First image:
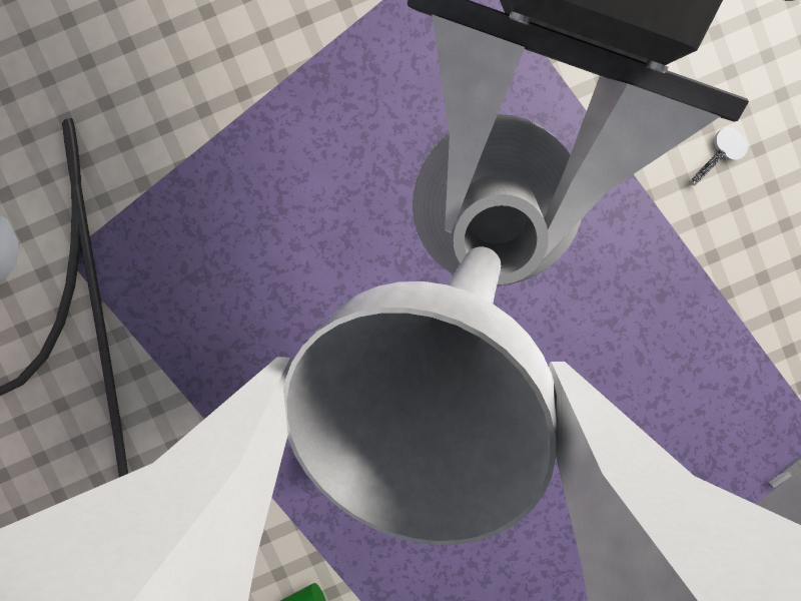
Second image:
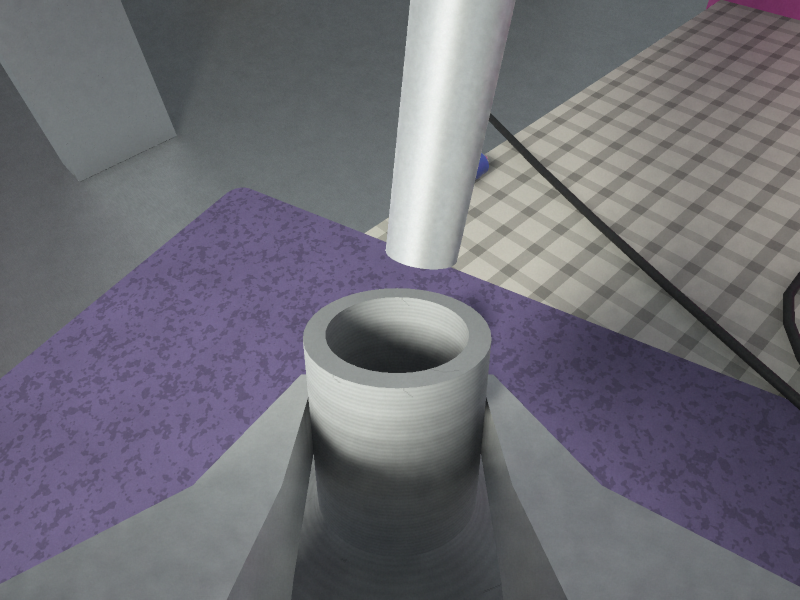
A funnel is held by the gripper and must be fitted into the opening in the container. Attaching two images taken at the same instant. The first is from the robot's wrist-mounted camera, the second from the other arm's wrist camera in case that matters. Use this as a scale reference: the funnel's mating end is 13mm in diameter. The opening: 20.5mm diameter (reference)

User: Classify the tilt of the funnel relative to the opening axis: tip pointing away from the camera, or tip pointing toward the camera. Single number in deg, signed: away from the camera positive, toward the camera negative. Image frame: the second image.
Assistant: -3
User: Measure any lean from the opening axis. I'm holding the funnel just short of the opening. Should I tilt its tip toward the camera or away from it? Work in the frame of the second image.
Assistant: Away from the camera.
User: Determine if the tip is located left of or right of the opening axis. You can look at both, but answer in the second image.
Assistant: Right
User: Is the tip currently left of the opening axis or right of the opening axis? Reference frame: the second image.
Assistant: Right
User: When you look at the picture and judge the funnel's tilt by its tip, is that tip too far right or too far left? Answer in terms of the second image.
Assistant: The tip is too far left.
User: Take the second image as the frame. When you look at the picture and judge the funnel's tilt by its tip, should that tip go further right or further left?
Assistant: The tip should go further right.
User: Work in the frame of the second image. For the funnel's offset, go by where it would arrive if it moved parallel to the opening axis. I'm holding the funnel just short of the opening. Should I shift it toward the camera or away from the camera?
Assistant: I should shift it toward the camera.
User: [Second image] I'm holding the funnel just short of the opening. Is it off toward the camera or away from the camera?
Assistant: It's off away from the camera.
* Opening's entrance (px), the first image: [500, 240]
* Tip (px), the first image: [481, 265]
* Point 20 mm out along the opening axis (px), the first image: [503, 264]
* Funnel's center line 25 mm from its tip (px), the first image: [467, 300]
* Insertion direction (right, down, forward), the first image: [0.13, -0.39, 0.91]
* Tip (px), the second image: [421, 254]
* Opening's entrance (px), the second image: [397, 330]
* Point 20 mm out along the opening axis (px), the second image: [397, 195]
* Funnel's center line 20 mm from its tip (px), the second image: [444, 110]
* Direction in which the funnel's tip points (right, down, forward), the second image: [-0.13, 0.90, 0.43]
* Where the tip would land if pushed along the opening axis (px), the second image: [420, 311]
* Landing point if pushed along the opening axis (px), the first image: [481, 254]
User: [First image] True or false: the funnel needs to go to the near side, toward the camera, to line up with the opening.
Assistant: True
